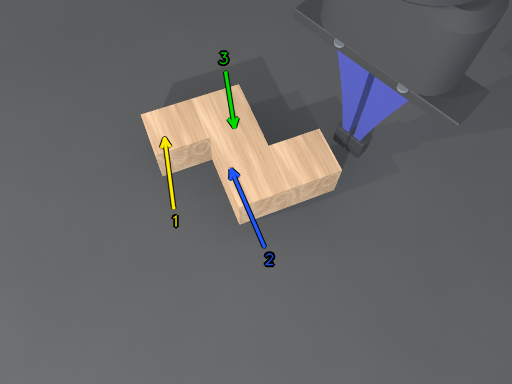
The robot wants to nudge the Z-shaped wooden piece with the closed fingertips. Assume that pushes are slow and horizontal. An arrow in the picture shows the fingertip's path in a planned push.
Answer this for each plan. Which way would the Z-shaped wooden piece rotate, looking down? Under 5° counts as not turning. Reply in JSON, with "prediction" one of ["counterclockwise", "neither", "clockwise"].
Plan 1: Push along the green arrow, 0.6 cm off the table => {"prediction": "neither"}
